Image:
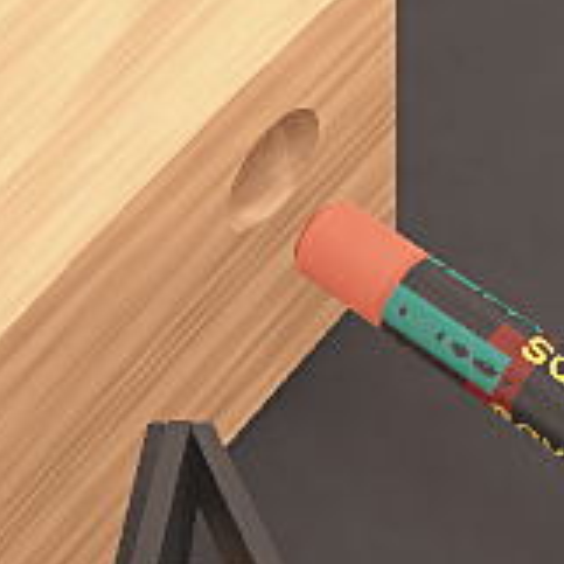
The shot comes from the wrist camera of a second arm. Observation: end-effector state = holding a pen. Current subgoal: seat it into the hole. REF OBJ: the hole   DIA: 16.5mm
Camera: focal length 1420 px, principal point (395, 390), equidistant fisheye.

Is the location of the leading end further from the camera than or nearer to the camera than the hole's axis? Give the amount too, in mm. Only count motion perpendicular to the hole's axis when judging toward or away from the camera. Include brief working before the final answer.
Leading end at (317, 232), hole at (273, 169)
Gap along the axis ≈ 9.4 mm
Pushed straight in, it lands at (254, 190)
Its miss has a component of 4.4 px nearer to the camera
Scale that way ≈ 3.49 px/mm
Offset = 4.4 / 3.49 = 1.3 mm
Answer: Nearer, 1.3 mm

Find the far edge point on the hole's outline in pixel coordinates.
(295, 185)

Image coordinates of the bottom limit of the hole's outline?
(234, 229)

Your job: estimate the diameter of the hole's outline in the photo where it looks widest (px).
142 px

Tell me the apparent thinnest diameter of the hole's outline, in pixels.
57 px

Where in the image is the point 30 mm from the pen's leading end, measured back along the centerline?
(532, 379)

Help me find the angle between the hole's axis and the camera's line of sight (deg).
66 degrees

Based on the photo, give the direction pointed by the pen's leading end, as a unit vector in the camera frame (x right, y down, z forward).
[-0.77, -0.55, 0.32]
